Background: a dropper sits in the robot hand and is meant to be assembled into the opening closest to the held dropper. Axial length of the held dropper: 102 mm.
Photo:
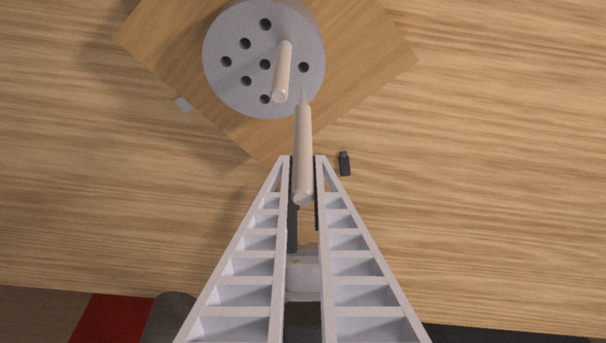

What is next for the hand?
It's lined up and straight, so push it straight in.
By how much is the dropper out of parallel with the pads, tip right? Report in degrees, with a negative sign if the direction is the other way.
0.0
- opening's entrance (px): (303, 67)
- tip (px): (302, 86)
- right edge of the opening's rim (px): (309, 67)
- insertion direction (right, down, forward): [0.01, -0.62, 0.79]
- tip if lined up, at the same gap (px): (303, 87)
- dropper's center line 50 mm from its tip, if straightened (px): (302, 130)
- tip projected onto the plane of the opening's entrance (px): (302, 66)
